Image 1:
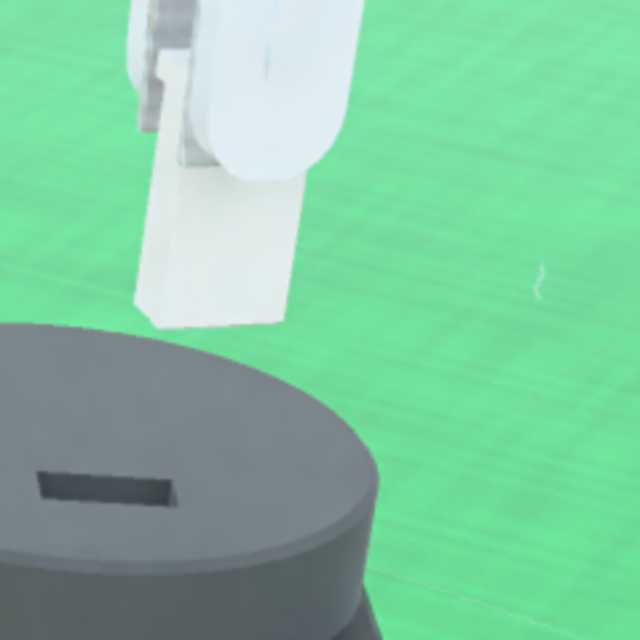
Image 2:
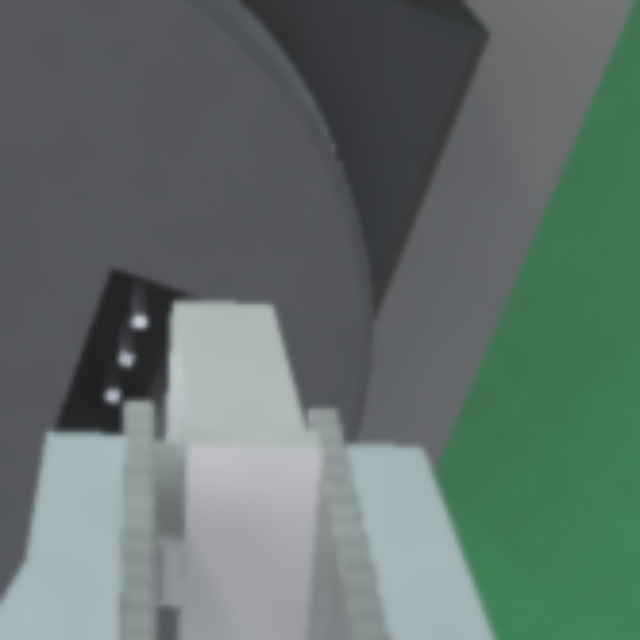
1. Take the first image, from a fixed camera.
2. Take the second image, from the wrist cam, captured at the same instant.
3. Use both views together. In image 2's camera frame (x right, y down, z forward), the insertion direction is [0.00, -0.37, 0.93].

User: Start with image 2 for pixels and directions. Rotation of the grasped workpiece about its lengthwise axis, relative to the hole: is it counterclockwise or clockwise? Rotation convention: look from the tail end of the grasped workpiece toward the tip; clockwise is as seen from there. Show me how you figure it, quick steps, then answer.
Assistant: Across its tip, its midline runs from (168, 397) to (264, 399)
Matched to the hole, that would run from (170, 384) to (262, 412)
So it's rolled about 17° counterclockwise
So: counterclockwise
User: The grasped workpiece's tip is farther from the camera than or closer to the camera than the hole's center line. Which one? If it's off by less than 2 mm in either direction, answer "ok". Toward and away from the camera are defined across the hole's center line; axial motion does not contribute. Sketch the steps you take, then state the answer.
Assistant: Image 2: tip at (216, 398), hole at (126, 367)
Image 1: tip at (207, 316), hole at (107, 489)
Let g be the gap along the axis, d the offset away from image 2's camera, and s the offset to the right in image 2
s ≈ 4.9 mm
In image 2 it looks 1.5 mm out along the axis: 0.33 g + 0.94 d - 0.06 s = 1.5
In image 1 it looks 14.5 mm out along the axis: 0.92 g - 0.19 d - 0.34 s = 14.5
Solving: g = 16.8 mm, d = -4.0 mm
So: closer
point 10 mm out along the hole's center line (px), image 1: (122, 375)
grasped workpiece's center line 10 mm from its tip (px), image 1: (225, 198)
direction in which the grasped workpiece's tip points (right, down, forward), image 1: [-0.03, 0.87, 0.49]
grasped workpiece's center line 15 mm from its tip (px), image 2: (236, 516)
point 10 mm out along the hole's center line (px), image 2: (124, 427)
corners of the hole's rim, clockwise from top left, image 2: (111, 267), (202, 297), (140, 463), (51, 435)
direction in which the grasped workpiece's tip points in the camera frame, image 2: [-0.03, -0.37, 0.93]
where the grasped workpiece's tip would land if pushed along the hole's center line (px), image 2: (207, 299)
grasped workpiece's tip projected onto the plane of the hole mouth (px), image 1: (179, 509)
